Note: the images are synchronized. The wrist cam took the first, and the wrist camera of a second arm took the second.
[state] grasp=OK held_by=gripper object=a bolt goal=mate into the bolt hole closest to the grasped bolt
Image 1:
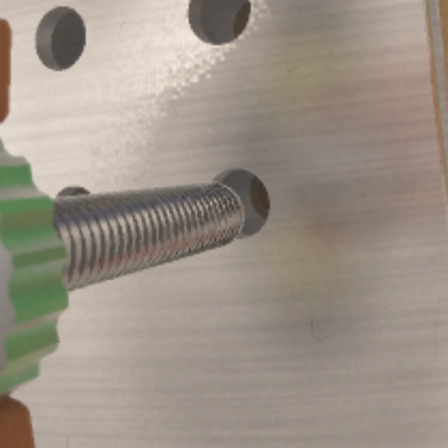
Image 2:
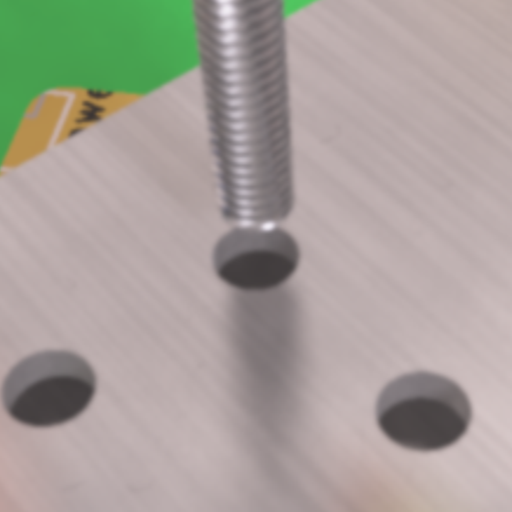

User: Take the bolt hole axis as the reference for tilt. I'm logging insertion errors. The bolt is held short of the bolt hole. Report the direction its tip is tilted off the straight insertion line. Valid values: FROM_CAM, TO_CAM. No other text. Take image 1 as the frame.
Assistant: TO_CAM
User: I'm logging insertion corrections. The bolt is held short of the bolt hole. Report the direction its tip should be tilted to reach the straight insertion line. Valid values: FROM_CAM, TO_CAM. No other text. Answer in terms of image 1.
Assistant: FROM_CAM
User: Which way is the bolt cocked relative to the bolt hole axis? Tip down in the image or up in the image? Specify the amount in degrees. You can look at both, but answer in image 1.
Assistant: down, 1.9°
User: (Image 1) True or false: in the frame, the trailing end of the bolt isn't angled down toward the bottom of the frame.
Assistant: True
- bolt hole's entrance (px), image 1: [237, 203]
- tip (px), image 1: [216, 214]
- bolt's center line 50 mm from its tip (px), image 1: [12, 254]
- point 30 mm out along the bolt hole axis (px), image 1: [156, 225]
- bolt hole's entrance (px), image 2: [255, 256]
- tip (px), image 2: [255, 203]
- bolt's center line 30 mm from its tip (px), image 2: [240, 22]
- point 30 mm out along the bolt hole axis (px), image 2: [241, 83]
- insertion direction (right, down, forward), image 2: [0.02, 0.65, 0.76]
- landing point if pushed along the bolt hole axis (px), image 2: [259, 253]
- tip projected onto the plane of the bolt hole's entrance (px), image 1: [237, 208]
